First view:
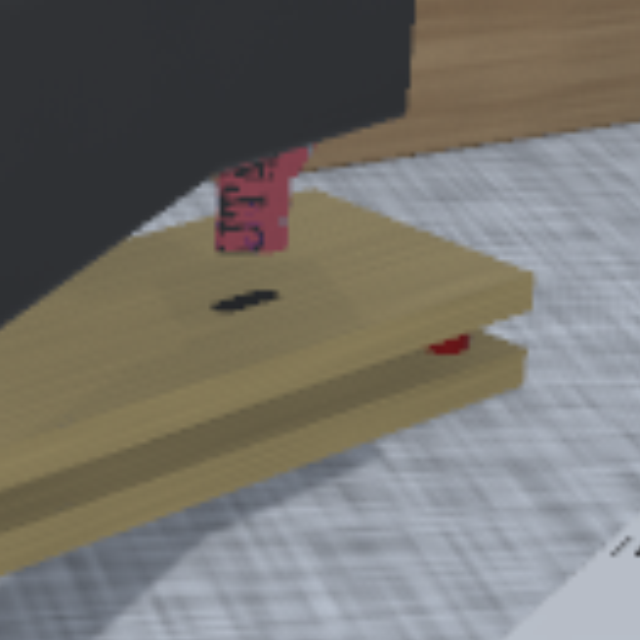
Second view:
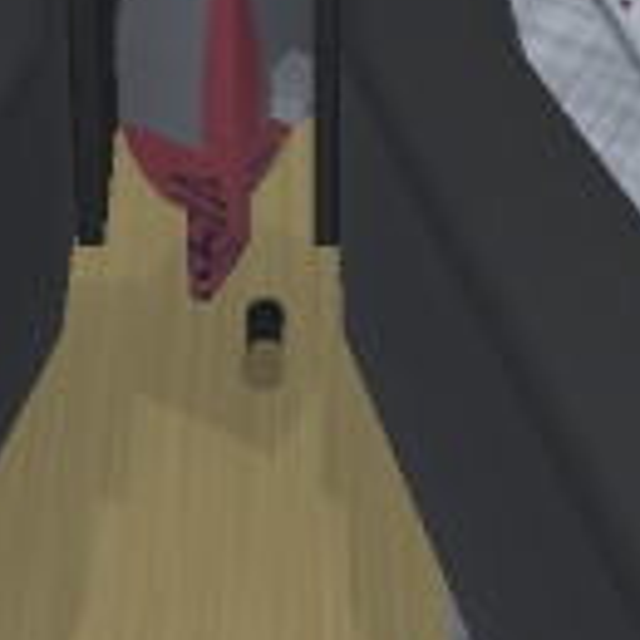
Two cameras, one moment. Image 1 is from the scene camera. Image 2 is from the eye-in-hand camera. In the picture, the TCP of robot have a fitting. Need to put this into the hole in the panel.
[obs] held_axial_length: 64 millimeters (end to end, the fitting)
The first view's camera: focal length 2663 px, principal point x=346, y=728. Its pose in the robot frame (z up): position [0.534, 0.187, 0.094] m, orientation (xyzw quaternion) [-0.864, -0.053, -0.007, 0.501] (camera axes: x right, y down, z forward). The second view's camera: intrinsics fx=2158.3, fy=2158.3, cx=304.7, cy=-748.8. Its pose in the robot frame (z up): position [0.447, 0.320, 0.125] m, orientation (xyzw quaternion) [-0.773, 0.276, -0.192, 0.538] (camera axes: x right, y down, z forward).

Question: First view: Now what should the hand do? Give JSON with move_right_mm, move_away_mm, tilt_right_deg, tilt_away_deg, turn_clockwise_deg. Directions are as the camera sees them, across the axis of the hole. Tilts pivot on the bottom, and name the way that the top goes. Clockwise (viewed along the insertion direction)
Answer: {"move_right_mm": -0.3, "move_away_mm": -4.4, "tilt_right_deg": 0, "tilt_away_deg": 0, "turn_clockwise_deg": -28}
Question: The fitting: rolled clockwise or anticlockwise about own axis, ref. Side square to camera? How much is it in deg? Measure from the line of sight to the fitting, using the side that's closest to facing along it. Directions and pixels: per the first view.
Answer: Hard to tell from this view: somewhere between 6.0° clockwise and 25.0° anticlockwise. A closer look or another angle would help.
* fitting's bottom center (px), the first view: x=251, y=250
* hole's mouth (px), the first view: x=245, y=300
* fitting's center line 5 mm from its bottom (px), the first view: x=253, y=194
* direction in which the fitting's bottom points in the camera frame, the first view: [-0.06, 0.86, 0.50]
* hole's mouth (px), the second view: x=264, y=343
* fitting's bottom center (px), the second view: x=220, y=267
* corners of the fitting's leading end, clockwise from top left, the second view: x=233, y=229, x=254, y=238, x=206, y=306, x=184, y=297
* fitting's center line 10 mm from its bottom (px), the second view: x=218, y=145
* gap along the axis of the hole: 3 mm
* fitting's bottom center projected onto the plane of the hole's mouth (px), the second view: x=221, y=302
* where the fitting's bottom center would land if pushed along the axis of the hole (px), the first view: x=249, y=282
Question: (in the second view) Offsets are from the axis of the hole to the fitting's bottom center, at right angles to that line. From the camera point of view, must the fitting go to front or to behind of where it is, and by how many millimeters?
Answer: To front, 3 mm
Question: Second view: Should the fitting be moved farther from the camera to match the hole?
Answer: No
